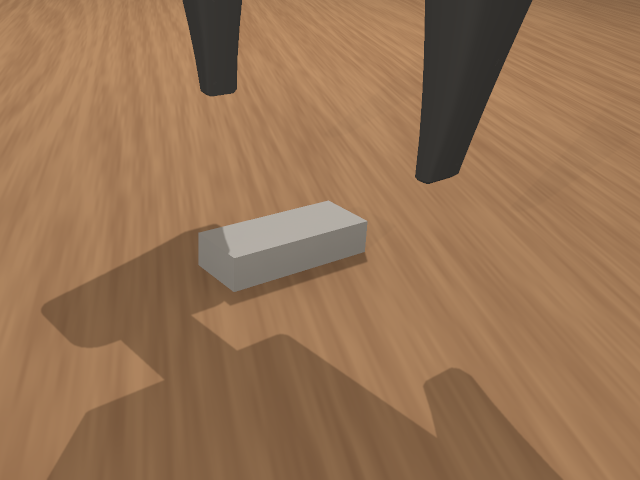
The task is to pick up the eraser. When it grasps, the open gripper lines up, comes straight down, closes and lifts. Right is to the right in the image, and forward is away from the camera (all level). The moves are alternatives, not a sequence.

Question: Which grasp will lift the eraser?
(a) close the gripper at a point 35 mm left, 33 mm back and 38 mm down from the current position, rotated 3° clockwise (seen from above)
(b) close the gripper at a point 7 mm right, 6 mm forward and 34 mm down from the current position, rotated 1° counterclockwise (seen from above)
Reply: (b)

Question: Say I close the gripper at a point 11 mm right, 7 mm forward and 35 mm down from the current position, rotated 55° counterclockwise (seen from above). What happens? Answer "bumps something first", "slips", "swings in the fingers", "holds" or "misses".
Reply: slips

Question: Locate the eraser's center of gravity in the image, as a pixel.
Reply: (284, 242)

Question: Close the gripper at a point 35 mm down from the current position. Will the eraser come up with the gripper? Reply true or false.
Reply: true

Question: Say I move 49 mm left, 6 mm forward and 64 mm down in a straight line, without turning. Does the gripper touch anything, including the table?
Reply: Yes.

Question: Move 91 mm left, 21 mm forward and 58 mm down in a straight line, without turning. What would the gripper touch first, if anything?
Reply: The eraser

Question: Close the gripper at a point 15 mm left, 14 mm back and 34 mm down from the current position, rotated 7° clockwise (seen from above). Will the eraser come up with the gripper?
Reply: Yes.

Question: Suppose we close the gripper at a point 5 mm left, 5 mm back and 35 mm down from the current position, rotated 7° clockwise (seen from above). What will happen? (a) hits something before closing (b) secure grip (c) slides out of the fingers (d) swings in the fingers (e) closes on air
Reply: b

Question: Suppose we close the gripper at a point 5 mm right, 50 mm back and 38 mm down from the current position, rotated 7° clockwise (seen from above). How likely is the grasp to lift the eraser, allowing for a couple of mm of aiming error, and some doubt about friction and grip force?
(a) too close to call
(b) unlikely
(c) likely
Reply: b

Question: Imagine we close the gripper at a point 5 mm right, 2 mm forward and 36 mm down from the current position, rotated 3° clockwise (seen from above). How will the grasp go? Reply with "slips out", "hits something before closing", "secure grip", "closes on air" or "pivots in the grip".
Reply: secure grip

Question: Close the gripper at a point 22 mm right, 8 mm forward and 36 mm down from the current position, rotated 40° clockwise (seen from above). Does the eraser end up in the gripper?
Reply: No.

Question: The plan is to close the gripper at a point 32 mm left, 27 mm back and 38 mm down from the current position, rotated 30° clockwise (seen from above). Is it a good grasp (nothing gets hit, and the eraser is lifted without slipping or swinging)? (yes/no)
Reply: no

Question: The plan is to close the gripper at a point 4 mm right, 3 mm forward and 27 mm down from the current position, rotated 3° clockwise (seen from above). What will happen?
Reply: The fingers miss it, and close on air.

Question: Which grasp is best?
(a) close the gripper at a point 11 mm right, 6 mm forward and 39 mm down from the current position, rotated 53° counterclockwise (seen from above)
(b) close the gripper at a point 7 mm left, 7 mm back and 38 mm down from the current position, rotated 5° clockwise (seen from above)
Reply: (b)
